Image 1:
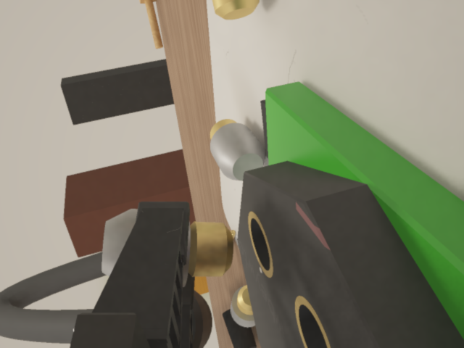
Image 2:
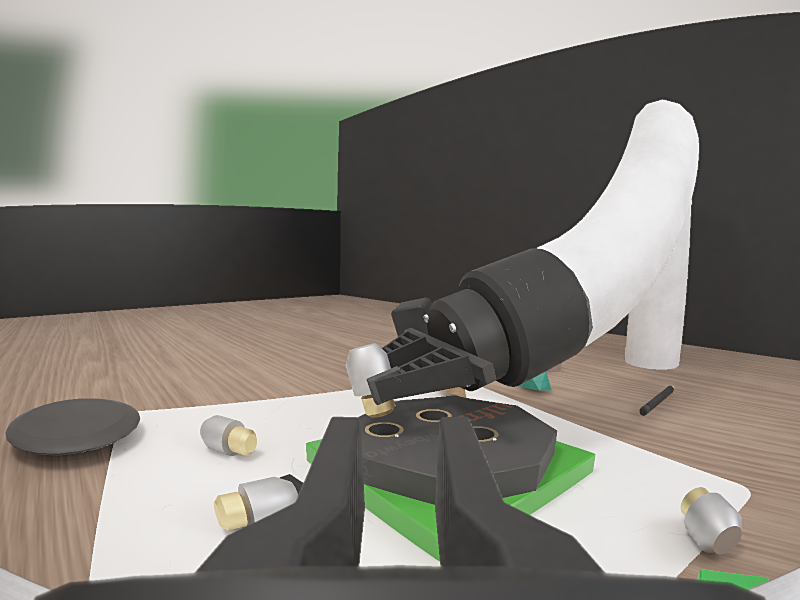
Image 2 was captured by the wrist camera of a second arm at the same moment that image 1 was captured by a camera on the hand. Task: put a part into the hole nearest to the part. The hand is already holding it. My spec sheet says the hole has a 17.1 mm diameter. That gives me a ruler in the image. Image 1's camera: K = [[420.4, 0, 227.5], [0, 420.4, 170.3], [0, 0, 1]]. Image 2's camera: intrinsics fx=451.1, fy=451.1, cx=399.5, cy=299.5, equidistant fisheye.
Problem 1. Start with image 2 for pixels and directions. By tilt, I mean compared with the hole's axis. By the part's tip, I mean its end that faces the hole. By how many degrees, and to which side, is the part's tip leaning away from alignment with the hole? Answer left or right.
15.7 degrees, right
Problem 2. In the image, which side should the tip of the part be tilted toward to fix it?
Left
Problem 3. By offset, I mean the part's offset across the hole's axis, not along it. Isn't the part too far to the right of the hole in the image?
No
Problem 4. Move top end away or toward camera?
toward
